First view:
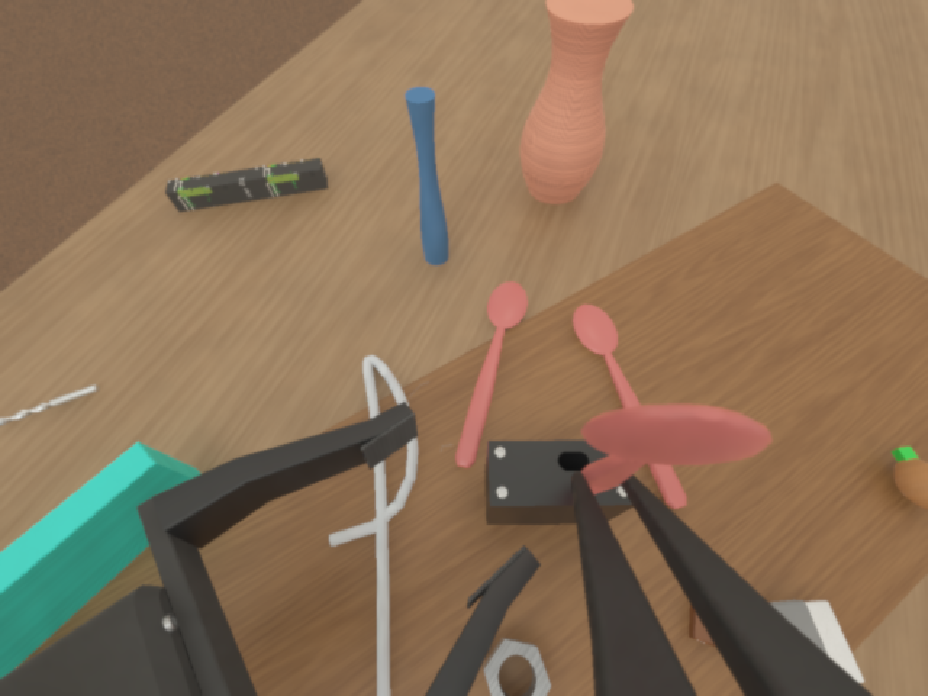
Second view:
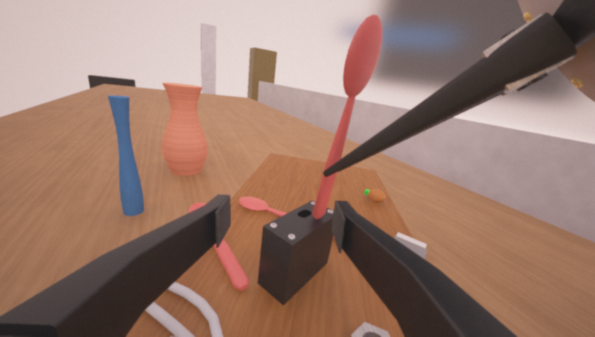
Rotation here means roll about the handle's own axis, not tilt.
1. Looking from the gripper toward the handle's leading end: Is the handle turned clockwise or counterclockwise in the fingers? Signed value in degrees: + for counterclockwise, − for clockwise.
-10.6

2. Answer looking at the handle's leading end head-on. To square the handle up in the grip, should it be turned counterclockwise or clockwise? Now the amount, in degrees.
clockwise, 10.6 degrees

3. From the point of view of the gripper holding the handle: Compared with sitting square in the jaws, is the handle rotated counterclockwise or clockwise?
clockwise

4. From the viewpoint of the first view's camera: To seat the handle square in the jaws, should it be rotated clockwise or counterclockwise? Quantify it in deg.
counterclockwise, 10.6 degrees

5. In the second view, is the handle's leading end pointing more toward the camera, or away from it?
away
